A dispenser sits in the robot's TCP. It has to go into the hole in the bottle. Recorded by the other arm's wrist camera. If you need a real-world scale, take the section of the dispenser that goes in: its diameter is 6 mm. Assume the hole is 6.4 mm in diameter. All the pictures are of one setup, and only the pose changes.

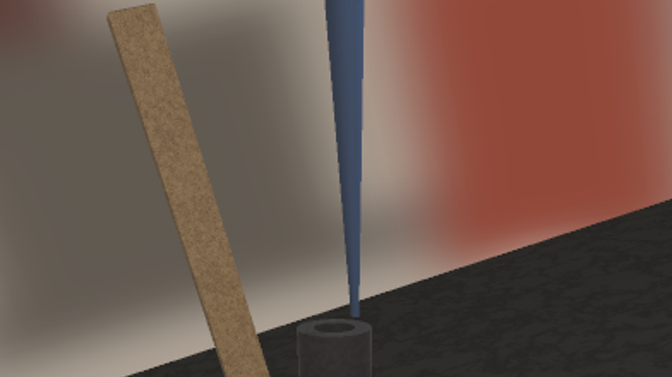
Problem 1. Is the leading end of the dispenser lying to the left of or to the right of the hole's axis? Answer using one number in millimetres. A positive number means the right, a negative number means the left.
3

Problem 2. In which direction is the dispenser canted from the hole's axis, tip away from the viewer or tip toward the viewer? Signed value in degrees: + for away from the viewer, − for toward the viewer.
-15

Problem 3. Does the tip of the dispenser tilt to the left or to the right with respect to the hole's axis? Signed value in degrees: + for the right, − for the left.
1

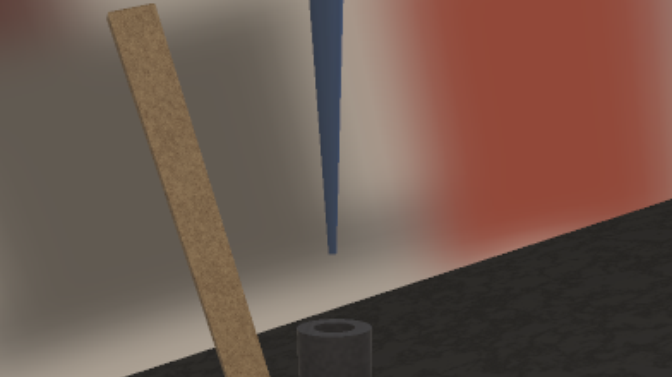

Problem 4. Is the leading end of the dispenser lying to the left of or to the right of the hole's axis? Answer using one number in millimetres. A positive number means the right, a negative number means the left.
0

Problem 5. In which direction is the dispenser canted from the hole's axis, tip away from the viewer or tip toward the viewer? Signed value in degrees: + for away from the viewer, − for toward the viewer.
0

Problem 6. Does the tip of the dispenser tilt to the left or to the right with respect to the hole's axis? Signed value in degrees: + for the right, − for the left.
0

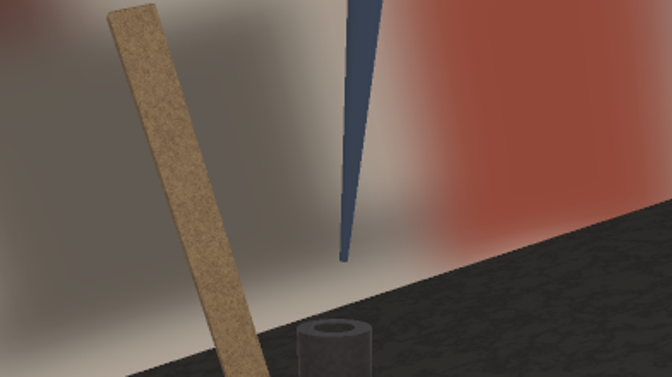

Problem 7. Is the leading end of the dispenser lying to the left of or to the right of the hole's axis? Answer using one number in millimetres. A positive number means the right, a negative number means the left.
2

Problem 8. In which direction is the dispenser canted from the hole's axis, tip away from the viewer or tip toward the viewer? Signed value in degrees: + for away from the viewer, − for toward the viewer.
4

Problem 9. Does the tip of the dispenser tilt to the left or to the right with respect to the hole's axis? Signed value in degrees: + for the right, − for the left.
-6

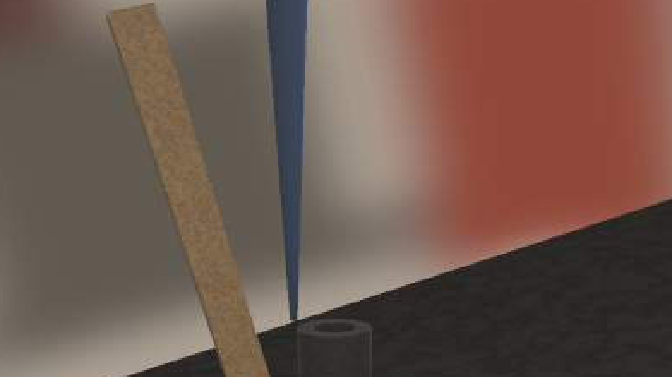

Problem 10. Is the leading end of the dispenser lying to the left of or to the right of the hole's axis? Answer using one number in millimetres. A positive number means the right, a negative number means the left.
-6

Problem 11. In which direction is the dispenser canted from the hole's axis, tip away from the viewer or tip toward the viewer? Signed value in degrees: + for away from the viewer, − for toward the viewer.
0

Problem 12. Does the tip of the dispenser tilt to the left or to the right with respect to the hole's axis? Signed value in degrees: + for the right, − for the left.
-1

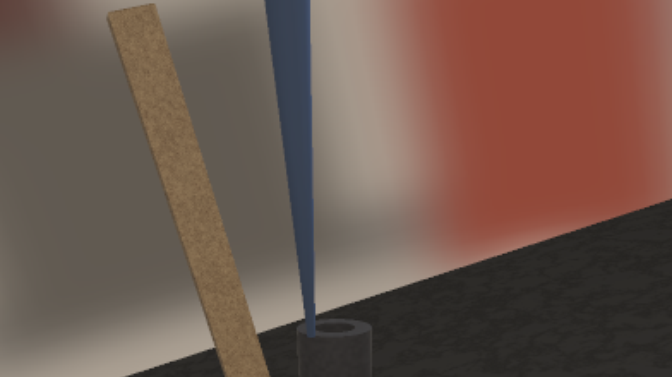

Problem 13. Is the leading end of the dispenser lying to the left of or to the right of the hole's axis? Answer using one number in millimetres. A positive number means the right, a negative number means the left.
-3

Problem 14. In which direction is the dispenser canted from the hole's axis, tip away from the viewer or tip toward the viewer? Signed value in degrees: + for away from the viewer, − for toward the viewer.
5

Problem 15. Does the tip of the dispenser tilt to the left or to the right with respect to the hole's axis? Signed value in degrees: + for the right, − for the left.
2

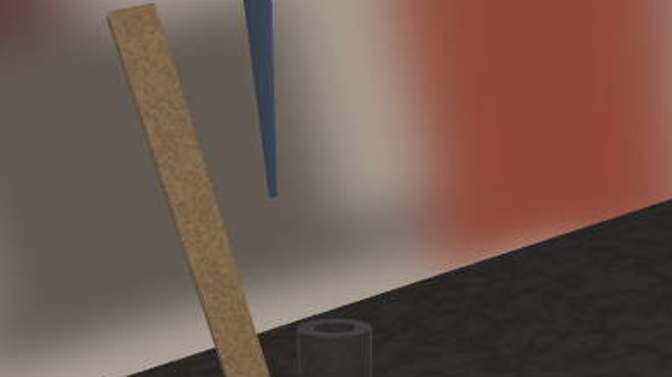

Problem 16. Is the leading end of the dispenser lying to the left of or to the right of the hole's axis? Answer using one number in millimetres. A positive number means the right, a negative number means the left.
-8

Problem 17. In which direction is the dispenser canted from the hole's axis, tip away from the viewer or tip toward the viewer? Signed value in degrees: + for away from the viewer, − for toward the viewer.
6

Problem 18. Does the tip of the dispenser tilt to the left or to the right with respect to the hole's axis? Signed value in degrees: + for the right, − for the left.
1

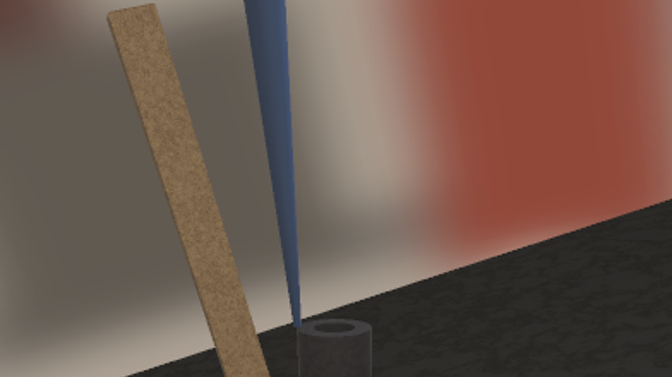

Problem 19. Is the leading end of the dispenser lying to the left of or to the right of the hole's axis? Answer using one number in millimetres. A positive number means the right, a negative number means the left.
-6

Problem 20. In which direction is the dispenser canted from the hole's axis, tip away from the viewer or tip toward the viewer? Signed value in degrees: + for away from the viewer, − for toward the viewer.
-7

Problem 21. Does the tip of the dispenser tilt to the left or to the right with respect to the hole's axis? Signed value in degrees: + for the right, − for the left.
4
